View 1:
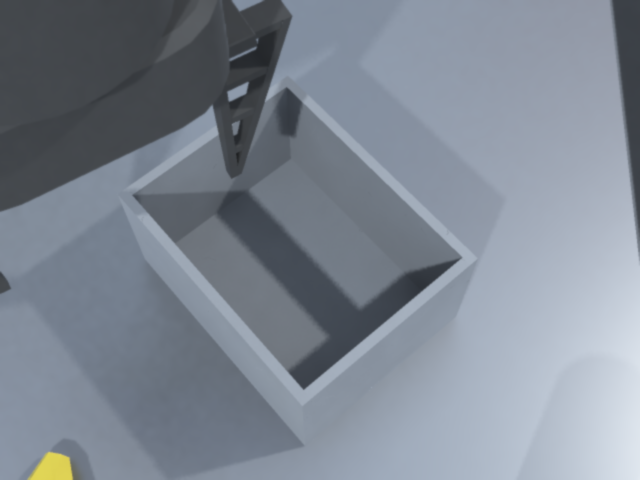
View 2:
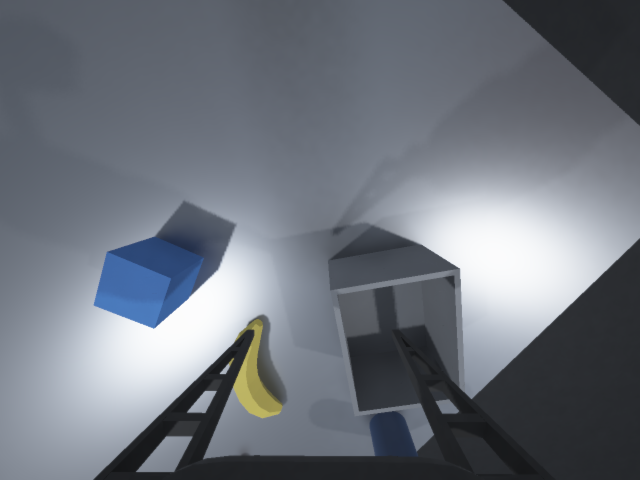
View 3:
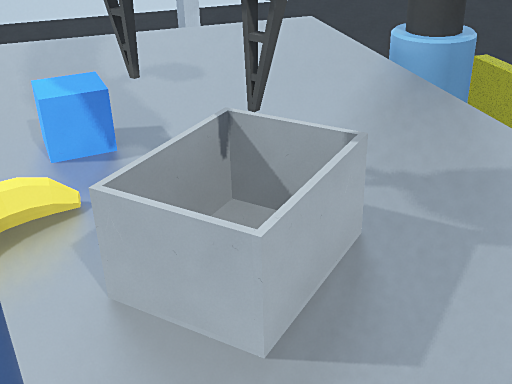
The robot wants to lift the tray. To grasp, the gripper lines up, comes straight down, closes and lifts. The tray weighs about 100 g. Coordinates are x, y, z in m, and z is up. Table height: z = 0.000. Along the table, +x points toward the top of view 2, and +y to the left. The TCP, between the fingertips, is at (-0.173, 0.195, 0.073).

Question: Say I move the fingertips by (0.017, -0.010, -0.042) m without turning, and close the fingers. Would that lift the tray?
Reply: Yes.

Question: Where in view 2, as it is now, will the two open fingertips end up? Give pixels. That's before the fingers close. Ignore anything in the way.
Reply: (281, 279) and (390, 279)

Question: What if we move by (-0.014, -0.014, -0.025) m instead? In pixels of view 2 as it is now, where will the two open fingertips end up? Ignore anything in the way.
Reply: (283, 327) and (398, 327)

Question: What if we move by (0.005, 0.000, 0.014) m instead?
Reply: (246, 340) and (399, 340)

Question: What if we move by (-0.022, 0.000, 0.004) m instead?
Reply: (254, 366) and (390, 366)

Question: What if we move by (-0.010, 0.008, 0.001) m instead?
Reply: (242, 346) and (378, 346)
